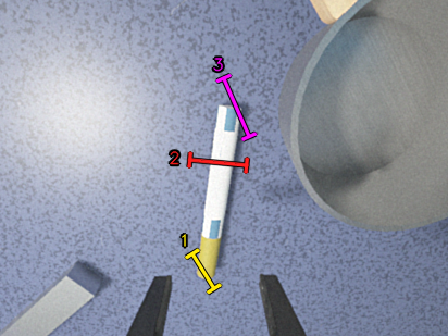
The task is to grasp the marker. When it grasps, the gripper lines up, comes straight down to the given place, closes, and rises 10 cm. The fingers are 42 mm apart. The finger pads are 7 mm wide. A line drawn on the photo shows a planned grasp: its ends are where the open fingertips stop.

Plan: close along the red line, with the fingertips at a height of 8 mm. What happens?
It's held firmly, and lifts cleanly.
